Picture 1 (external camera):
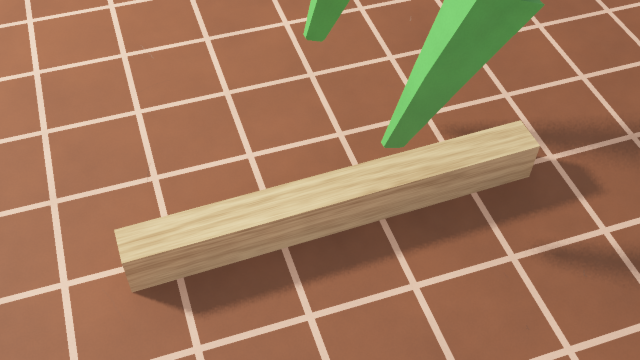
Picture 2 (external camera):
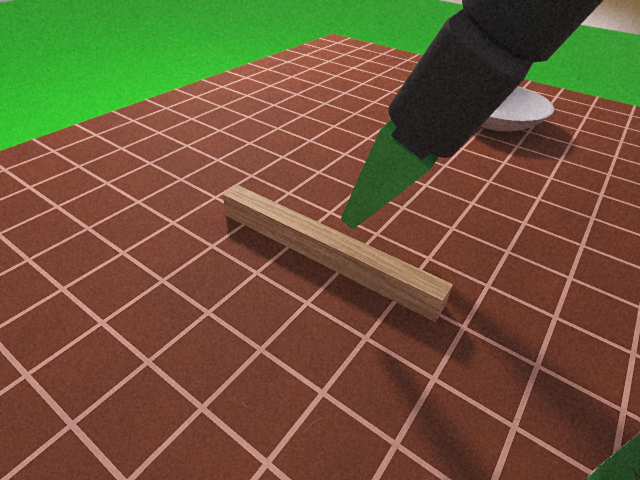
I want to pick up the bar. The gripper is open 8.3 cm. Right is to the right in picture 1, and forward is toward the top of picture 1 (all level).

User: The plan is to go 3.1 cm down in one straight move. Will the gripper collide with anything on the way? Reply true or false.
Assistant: true
